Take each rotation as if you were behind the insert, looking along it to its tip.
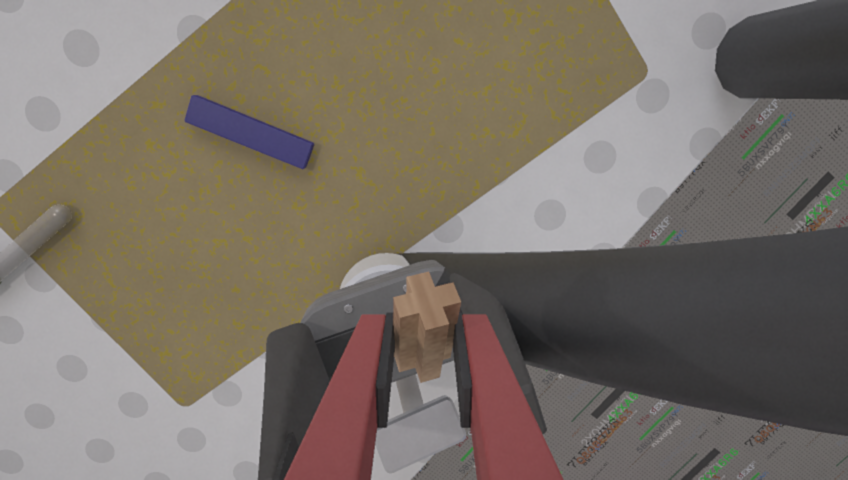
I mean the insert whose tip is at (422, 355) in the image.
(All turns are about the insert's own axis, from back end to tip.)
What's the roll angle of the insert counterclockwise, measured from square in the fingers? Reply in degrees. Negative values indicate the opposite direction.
+17.6
